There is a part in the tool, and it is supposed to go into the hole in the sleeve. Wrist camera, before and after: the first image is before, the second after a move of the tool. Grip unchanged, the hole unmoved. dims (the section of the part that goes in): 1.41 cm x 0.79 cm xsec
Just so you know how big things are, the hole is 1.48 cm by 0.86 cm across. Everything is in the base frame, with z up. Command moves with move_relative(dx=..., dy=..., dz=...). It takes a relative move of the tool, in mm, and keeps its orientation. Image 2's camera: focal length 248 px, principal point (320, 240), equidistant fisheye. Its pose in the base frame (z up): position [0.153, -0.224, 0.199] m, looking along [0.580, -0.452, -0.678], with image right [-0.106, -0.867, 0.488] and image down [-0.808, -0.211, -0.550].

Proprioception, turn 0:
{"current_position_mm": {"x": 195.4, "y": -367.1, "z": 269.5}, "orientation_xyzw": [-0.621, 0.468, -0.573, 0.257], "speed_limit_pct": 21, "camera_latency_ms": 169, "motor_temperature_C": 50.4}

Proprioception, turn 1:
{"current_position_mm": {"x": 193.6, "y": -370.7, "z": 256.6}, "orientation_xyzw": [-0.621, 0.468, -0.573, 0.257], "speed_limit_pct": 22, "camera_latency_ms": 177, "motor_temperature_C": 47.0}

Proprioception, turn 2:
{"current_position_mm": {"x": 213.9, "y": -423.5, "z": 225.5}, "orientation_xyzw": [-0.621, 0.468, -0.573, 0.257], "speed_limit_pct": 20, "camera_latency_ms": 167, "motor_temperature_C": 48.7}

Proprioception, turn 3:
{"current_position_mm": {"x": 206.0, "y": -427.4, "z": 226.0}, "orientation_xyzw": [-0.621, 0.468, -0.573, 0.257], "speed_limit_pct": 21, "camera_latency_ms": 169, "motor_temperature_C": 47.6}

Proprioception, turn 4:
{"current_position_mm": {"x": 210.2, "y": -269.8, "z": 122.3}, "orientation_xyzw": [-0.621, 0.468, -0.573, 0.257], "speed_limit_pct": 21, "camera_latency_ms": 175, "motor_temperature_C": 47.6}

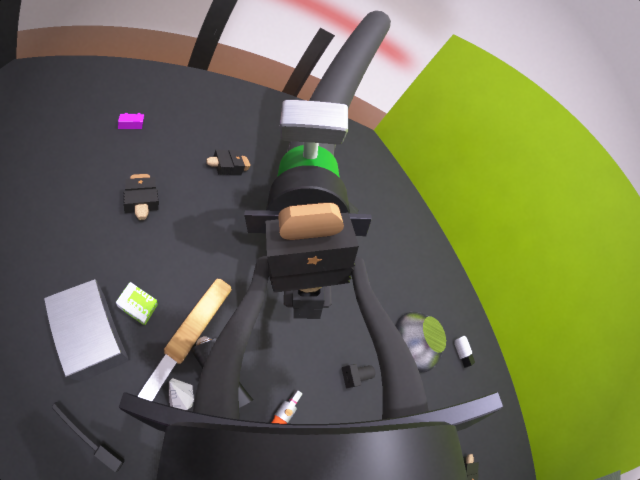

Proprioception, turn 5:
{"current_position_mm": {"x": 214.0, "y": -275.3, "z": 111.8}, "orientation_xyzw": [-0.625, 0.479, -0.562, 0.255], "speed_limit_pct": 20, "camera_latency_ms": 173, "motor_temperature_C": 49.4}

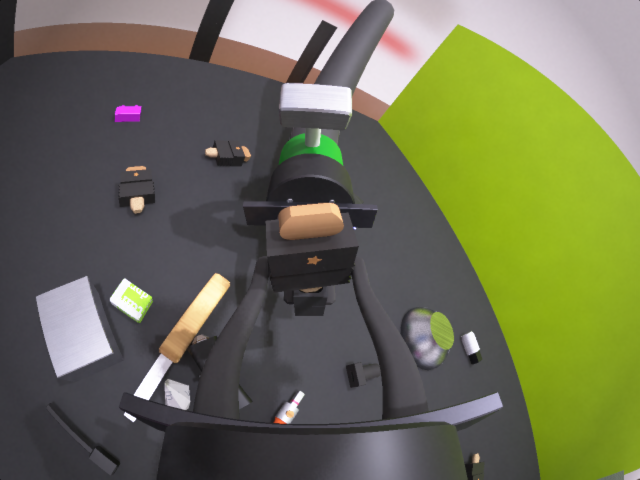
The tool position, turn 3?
{"x": 206.0, "y": -427.4, "z": 226.0}
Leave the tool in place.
move_relative(dx=0.0, dy=0.0, dz=0.0)
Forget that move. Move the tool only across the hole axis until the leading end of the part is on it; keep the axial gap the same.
move_relative(dx=6.0, dy=-0.8, dz=0.4)
